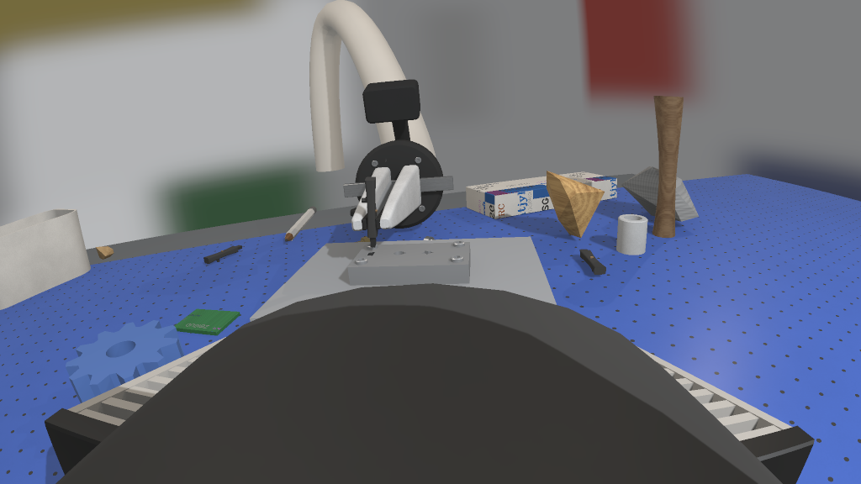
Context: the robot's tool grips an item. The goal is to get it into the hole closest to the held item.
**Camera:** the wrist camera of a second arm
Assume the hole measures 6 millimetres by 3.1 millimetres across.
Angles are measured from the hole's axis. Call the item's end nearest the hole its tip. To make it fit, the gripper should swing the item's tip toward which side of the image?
Right

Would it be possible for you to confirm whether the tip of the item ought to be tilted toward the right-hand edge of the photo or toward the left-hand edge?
It ought to be tilted toward the right-hand edge.

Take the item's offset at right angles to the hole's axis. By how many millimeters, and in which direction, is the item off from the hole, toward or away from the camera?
3.5 mm away from the camera

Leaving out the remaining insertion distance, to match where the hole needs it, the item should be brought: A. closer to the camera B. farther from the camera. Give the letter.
A

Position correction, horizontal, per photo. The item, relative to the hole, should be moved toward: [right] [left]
Left

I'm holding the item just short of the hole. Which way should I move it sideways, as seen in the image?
Left.

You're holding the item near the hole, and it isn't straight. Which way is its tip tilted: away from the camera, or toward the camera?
away

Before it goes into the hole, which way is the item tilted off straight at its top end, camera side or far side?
Camera side
